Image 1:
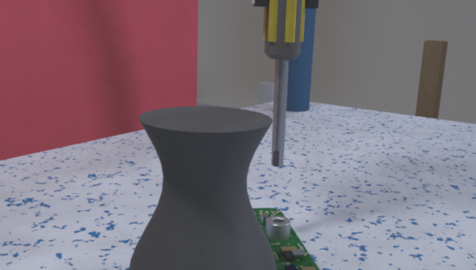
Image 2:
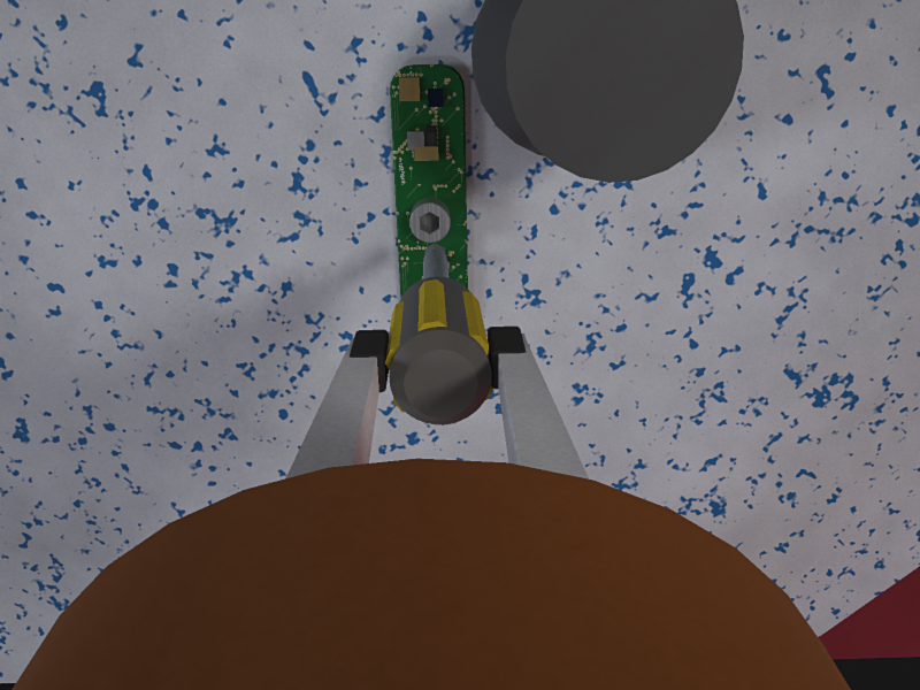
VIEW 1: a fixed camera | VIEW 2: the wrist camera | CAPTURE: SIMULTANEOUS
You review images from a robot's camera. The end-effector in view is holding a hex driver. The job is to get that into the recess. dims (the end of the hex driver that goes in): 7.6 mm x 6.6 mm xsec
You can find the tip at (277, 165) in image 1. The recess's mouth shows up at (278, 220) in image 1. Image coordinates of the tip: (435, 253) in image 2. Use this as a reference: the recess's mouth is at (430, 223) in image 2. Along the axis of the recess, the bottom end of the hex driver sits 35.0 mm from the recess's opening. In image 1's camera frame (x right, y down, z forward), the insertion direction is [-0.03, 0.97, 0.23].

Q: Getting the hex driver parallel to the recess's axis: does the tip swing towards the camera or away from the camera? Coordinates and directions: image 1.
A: towards
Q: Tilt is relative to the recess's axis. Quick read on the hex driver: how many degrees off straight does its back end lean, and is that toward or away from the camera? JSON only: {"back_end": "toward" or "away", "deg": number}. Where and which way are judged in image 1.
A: {"back_end": "toward", "deg": 3}
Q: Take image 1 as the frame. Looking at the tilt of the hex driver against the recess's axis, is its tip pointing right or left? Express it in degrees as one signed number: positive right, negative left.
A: 0
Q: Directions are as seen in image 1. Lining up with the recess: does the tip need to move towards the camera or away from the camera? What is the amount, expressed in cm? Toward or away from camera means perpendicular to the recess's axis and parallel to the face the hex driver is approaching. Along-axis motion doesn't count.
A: 0.1 cm towards
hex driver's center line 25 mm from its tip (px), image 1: (279, 125)
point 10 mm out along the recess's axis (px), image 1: (279, 205)
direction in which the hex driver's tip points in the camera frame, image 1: [-0.02, 0.96, 0.27]
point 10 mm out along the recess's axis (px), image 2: (429, 229)
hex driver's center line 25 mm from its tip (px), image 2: (435, 272)
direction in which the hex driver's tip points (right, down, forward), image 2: [-0.03, -0.34, 0.94]
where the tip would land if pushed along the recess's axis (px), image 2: (435, 228)
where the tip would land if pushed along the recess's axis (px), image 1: (274, 219)
